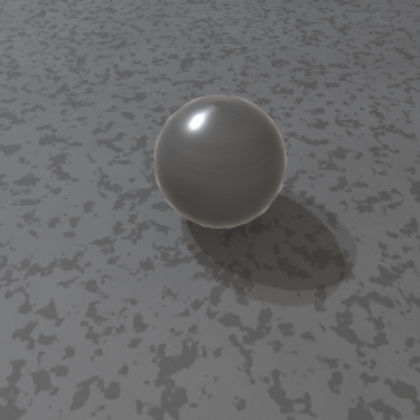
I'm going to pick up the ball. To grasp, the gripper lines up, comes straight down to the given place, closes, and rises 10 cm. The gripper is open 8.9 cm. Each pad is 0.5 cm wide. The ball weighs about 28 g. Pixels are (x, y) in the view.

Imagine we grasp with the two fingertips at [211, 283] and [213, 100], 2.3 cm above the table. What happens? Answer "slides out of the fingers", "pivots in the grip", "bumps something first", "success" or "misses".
success
